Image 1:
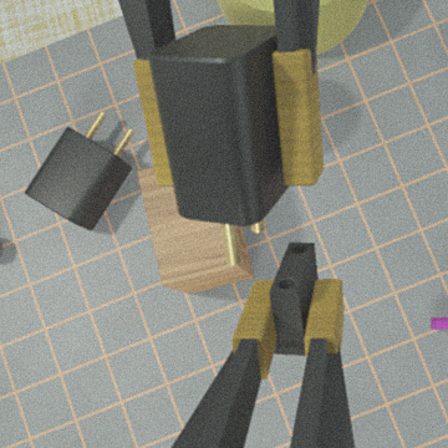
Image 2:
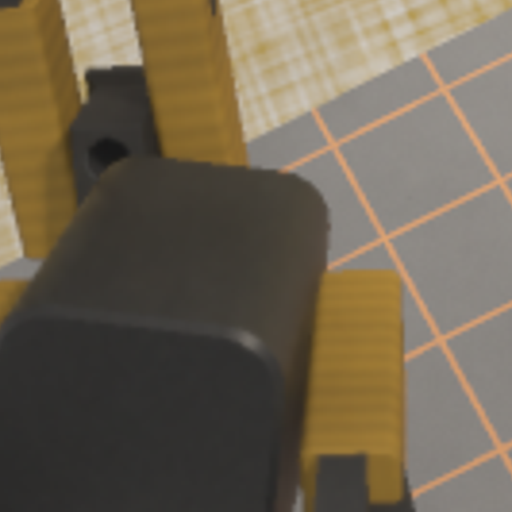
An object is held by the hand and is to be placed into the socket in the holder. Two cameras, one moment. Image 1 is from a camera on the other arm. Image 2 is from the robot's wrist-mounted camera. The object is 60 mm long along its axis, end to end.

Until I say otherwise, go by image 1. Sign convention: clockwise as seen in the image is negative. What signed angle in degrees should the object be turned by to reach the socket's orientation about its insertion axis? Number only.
8
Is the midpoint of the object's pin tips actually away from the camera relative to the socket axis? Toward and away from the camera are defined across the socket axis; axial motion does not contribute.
Yes
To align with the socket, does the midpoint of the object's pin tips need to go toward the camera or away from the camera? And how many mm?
Toward, 6 mm
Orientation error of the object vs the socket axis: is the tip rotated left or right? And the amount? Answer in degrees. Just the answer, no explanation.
Left, 3°
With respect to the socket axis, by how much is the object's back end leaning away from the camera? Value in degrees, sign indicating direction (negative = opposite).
-1
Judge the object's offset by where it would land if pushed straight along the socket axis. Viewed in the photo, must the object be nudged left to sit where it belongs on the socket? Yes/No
No
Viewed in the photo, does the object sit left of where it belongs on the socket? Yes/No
Yes
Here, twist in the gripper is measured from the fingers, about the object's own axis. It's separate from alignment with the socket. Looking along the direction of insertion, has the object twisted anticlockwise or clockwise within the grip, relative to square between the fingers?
clockwise
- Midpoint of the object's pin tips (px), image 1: (246, 245)
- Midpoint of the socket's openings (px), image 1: (293, 265)
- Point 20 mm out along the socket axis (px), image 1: (285, 206)
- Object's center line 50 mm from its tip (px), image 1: (226, 79)
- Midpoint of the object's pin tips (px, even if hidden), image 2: (227, 260)
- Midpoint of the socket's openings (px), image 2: (115, 236)
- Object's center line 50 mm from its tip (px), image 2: (147, 457)
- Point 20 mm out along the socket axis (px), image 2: (87, 298)
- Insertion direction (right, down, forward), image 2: [0.09, -0.34, 0.94]
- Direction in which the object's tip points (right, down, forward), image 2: [0.14, -0.34, 0.93]
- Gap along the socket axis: 6 mm
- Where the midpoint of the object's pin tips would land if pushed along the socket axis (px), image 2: (232, 243)
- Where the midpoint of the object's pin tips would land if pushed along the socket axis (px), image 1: (249, 261)
